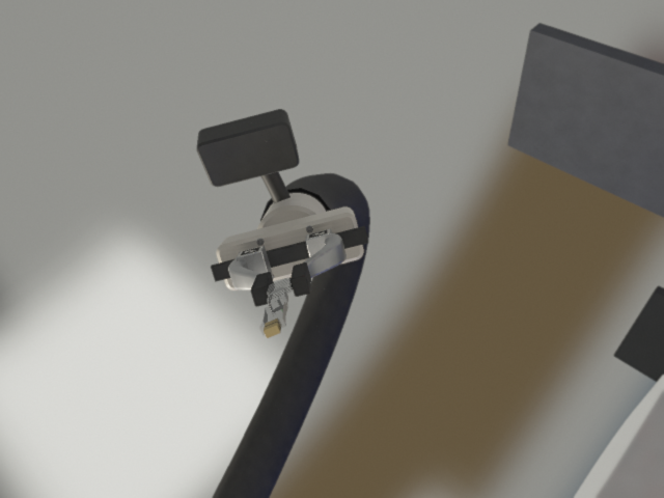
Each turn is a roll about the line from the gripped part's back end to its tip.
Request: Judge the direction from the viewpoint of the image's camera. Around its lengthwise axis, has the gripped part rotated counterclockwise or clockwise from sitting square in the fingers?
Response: counterclockwise
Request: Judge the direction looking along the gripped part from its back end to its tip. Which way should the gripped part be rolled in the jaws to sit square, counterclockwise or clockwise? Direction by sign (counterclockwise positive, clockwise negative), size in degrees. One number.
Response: 9
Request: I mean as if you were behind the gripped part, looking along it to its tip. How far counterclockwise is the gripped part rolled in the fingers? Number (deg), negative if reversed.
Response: -9
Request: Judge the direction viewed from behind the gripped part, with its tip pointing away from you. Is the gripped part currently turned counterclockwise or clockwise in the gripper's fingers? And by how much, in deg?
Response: clockwise, 9 deg
